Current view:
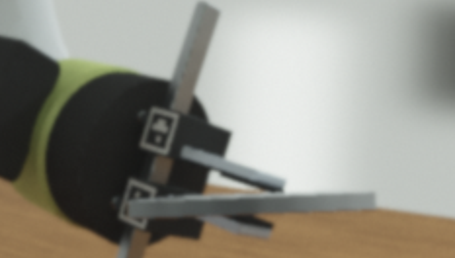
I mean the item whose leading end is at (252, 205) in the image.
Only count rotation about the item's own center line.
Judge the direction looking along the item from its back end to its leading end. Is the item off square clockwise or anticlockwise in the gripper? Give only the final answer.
clockwise
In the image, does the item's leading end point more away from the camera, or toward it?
toward
